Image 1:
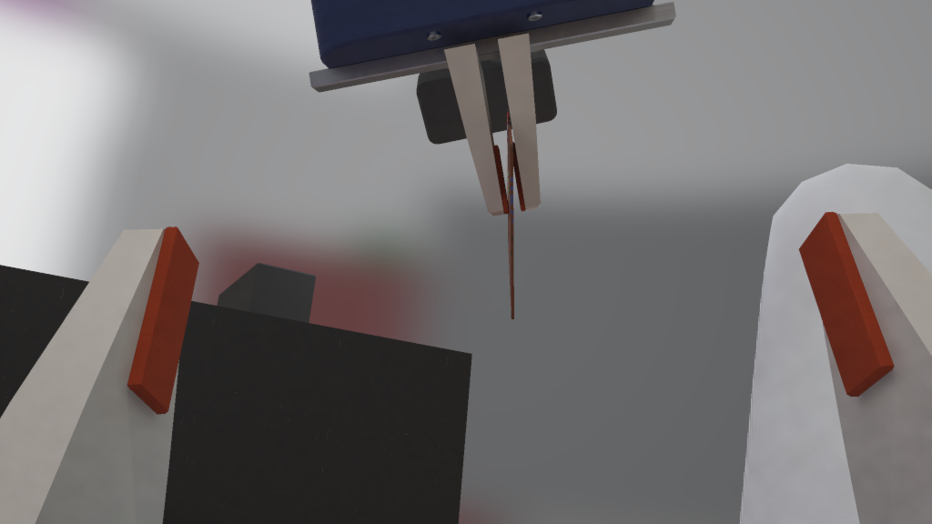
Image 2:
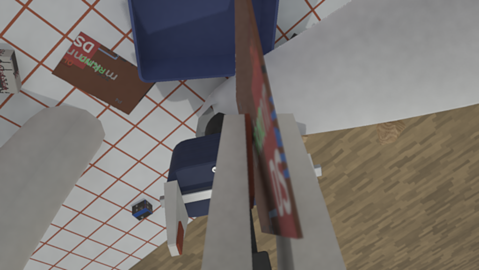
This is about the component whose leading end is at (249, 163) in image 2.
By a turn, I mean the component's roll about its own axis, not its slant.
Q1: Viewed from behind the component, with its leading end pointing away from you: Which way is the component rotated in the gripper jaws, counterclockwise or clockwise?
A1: Counterclockwise
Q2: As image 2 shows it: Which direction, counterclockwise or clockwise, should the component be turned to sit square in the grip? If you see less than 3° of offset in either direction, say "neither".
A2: Clockwise
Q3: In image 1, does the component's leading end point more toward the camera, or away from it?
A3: Toward
